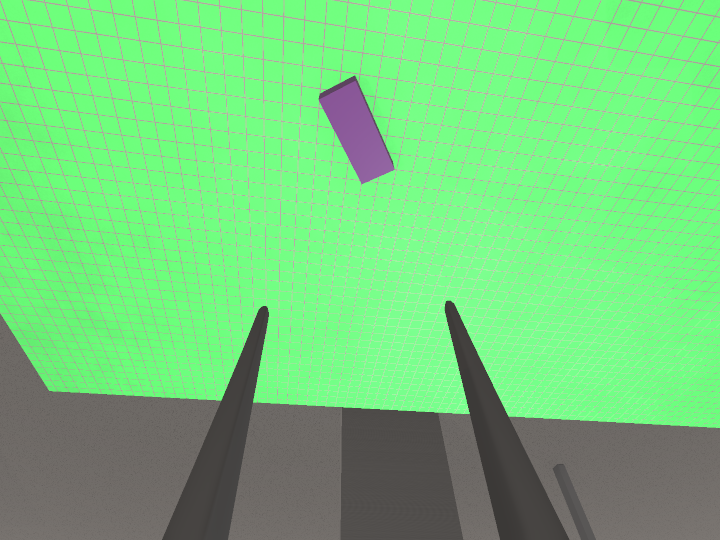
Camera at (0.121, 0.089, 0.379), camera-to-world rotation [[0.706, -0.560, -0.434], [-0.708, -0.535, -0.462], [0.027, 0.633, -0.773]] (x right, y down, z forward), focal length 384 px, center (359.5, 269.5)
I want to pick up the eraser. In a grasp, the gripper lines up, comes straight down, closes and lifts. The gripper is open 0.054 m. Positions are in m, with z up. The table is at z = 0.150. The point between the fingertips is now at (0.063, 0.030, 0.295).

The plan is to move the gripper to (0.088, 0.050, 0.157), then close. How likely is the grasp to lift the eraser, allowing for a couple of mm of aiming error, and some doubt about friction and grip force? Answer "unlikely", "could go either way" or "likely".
unlikely

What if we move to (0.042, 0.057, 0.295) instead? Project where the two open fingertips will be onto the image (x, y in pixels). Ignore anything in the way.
(152, 301) and (335, 295)

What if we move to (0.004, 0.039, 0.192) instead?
(221, 226) and (316, 223)

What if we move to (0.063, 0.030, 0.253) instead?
(285, 233) and (423, 229)

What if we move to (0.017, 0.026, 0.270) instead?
(218, 327) and (349, 323)

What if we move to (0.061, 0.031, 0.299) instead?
(259, 319) and (440, 313)

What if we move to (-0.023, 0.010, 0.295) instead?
(183, 436) and (311, 432)

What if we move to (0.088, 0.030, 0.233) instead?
(330, 167) and (464, 164)
